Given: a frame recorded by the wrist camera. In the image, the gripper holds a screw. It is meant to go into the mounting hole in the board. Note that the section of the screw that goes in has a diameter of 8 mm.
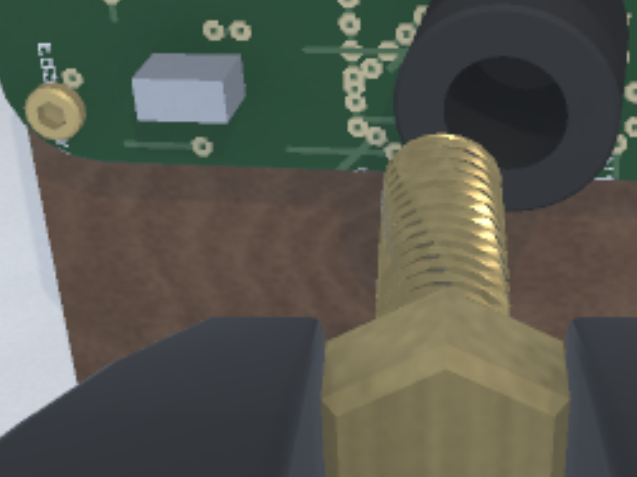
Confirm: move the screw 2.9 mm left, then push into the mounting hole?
No. That move goes the wrong way. Swing the screw's back end 10° left and 3° to the near side, pivoting on its leading end. Shift the screw 2.9 mm right. Then push it straight in.
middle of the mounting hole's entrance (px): (505, 113)
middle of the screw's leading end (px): (441, 181)
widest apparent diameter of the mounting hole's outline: 125 px
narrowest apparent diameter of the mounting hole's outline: 111 px
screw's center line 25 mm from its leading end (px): (445, 449)
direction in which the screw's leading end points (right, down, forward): [0.00, -0.54, 0.84]
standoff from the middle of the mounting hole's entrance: 11.4 mm
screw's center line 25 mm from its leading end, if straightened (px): (366, 411)
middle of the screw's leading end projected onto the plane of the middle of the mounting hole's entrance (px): (465, 108)
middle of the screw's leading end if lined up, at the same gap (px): (485, 187)
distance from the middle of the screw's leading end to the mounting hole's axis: 3.0 mm
